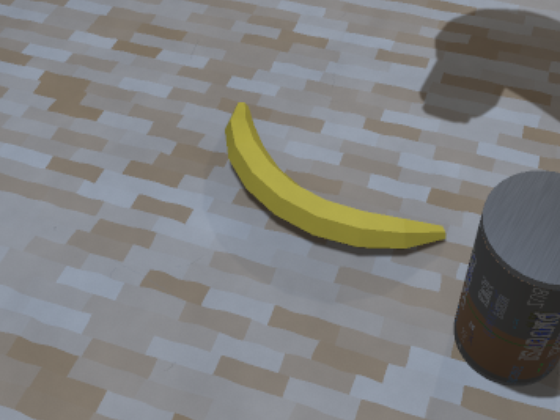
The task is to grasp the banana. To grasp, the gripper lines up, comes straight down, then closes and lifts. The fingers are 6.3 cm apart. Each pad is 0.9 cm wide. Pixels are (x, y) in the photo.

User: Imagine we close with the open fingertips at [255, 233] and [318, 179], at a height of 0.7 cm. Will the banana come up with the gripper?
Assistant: Yes
